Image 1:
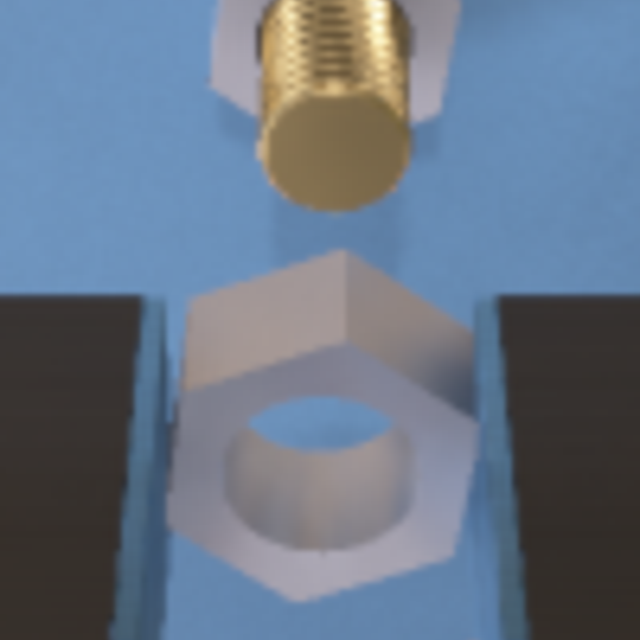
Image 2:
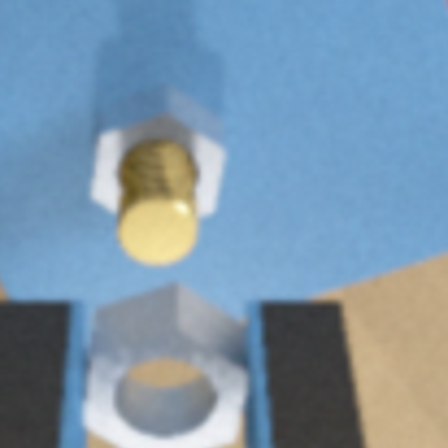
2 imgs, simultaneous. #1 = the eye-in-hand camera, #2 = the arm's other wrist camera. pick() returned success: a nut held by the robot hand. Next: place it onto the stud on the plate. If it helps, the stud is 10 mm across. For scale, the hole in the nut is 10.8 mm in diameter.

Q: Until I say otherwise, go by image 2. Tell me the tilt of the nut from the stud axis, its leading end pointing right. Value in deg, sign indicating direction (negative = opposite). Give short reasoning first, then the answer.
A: Leading end at (164, 348)
10 mm back along its center line: (164, 409)
If it were straight, that would be at (164, 409)
The difference has a component of 0.0 px right
At about 9.82 px/mm, that's 0.0 / 9.82 = 0.0 mm
Its tail end leans asin(0.0 / 10) = 0° that way
Answer: 0
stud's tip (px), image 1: (335, 153)
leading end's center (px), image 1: (320, 377)
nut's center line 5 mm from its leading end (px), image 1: (320, 434)
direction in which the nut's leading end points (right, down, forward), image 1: [0.00, -0.52, 0.85]
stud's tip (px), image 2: (157, 233)
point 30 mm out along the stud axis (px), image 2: (155, 393)
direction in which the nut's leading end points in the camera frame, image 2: [0.00, -0.52, 0.85]
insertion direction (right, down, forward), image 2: [0.00, -0.52, 0.85]
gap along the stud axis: 22.7 mm
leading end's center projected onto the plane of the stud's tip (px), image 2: (164, 231)
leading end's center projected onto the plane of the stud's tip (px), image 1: (320, 155)

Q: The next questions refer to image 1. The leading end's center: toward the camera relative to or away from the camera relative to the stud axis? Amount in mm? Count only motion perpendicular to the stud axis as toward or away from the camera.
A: away, 0.2 mm

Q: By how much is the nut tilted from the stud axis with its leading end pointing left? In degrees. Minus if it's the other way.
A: 0
